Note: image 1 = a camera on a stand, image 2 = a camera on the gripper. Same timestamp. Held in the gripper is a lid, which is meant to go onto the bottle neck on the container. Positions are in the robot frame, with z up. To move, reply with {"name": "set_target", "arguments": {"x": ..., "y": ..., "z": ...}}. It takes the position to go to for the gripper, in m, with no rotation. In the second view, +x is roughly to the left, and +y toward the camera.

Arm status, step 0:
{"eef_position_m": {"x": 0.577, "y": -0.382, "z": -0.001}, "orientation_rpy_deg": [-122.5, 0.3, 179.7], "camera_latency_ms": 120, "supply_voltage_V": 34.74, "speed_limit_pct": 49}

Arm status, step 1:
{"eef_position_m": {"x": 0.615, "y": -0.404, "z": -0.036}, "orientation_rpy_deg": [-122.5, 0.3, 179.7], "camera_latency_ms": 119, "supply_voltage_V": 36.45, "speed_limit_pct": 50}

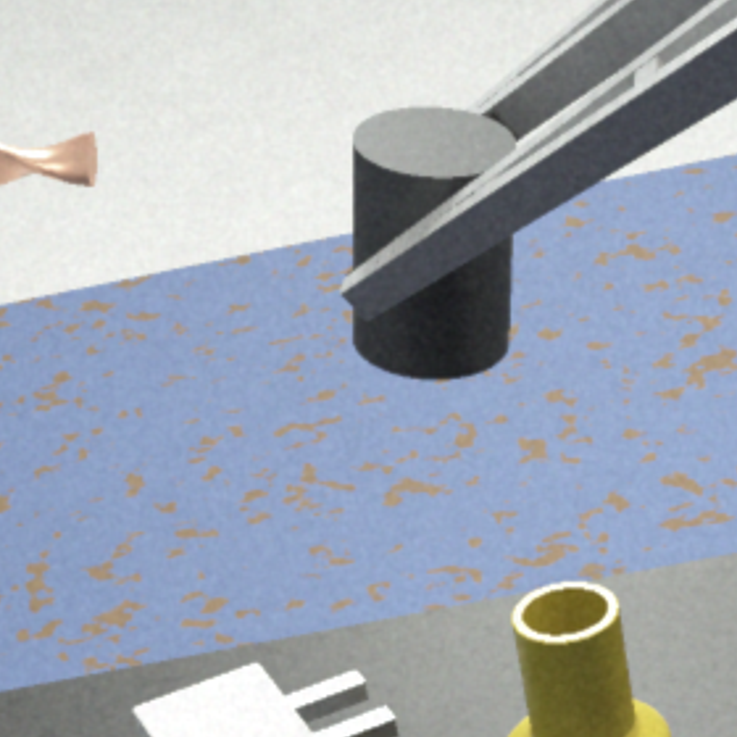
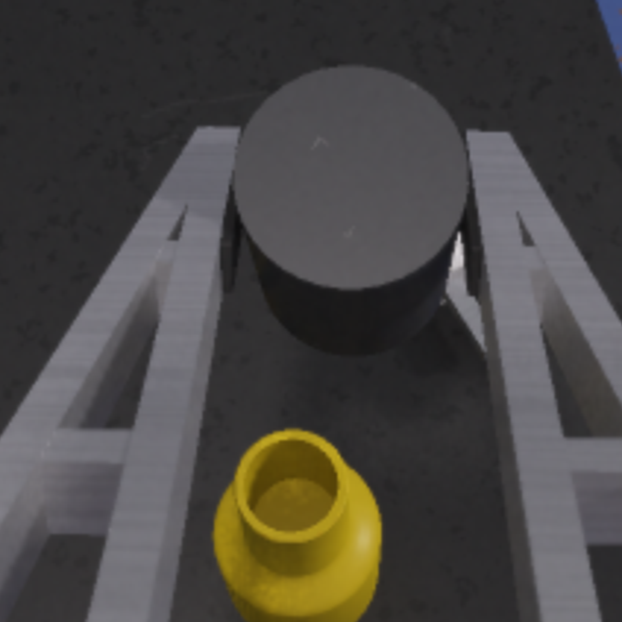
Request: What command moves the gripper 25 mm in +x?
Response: {"name": "set_target", "arguments": {"x": 0.640, "y": -0.404, "z": -0.036}}
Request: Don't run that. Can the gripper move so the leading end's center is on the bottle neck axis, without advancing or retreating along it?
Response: {"name": "set_target", "arguments": {"x": 0.623, "y": -0.391, "z": -0.036}}
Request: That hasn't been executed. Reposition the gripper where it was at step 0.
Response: {"name": "set_target", "arguments": {"x": 0.577, "y": -0.382, "z": -0.001}}
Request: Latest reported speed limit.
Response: 50%
